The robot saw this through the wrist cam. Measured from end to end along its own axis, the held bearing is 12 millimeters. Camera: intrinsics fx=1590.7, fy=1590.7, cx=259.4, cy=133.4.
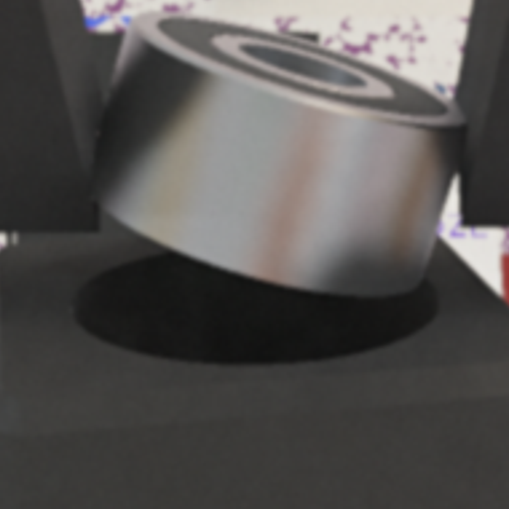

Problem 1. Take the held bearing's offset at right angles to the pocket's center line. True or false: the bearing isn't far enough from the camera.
False
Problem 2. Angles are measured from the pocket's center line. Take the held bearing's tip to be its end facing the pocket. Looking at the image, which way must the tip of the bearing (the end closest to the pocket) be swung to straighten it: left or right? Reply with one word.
right
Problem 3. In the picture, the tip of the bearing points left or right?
left
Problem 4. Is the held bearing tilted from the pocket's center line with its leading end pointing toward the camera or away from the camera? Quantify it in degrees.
toward, 0.6 deg
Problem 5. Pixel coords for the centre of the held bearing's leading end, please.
(254, 224)
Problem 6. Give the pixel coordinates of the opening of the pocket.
(255, 297)
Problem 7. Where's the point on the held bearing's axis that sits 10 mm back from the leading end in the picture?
(293, 97)
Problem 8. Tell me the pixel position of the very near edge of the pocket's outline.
(256, 365)
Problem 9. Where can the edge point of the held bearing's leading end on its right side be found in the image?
(420, 270)
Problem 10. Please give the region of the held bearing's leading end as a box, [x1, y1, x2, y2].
[85, 161, 420, 295]
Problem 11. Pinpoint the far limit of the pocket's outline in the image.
(254, 243)
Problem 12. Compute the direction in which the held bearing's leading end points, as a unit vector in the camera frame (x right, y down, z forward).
[-0.28, 0.94, 0.20]
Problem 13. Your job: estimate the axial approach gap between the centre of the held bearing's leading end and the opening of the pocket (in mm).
4.0 mm
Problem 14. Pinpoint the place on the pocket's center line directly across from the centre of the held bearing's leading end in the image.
(254, 244)
